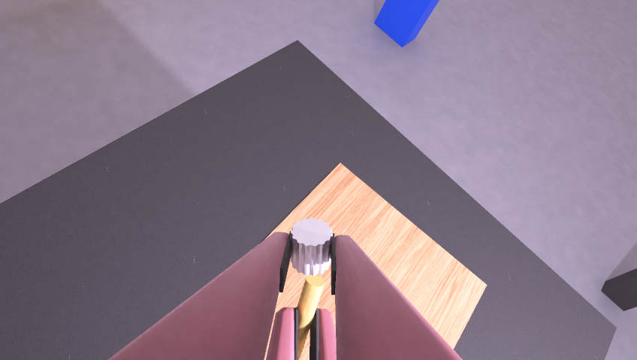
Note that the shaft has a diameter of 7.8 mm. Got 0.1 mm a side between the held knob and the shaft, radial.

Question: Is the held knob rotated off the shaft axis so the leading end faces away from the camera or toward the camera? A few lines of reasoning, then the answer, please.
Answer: If it were straight, the held knob would be seen about 58° from end-on
It's seen about 44° from end-on
Its rear end leans 58 - 44 = 14° toward the camera, so its leading end points away from the camera
Answer: Away
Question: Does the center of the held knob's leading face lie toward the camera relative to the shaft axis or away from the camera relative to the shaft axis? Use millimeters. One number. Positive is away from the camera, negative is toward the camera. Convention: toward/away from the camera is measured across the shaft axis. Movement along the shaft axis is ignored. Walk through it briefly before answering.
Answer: Leading end at [310, 261], shaft at [315, 280]
Gap along the axis ≈ 14.5 mm
Pushed straight on, it lands at [301, 292]
Its miss has a component of 16.0 px toward the camera
Scale that way ≈ 1.49 px/mm
Offset = 16.0 / 1.49 = 10.7 mm
Answer: -10.7
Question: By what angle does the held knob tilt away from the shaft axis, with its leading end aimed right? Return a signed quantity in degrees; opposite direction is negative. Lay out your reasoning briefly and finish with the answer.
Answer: Leading end at [310, 261]
10 mm back along its center line: [311, 241]
If it were straight, that would be at [317, 238]
The difference has a component of 5.2 px left
At about 2.81 px/mm, that's 5.2 / 2.81 = 1.9 mm
Its rear end leans asin(1.9 / 10) = 11° that way, so its leading end points right
Answer: 11
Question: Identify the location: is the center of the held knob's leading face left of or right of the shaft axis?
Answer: Left
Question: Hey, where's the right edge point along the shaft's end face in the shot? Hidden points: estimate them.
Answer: [324, 283]
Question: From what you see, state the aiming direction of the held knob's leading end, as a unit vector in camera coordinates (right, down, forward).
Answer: [-0.03, 0.80, 0.59]
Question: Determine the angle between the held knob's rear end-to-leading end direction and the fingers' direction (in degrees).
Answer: 65
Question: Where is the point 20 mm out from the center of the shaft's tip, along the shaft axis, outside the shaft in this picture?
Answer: [328, 238]
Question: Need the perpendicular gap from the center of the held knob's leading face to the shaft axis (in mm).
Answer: 11.4
